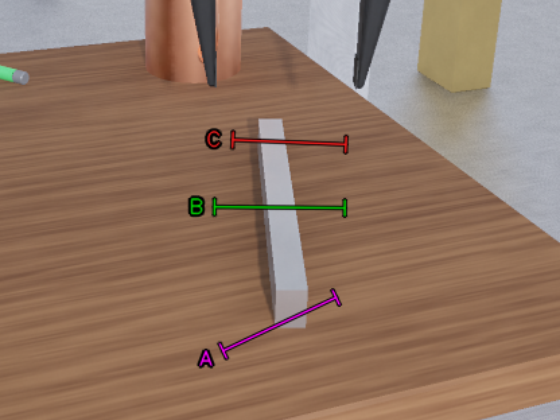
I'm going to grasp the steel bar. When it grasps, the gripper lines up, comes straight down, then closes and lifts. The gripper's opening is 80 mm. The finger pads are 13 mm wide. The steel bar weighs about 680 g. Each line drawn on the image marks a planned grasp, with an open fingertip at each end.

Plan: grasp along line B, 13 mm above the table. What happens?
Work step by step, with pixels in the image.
Open fingertips: [214, 206] and [344, 207]
Way in: clear.
The fingers overlap it by 10 mm from their tips.
Width at the pads: 16 mm
Once gripped, the pads press on it head-on.
Weight: about 680 g
Center of mass: [278, 208], 2 mm horizontally from the middle of where it's gripped
The pads can hold that.
Answer: It's held firmly, and lifts cleanly.
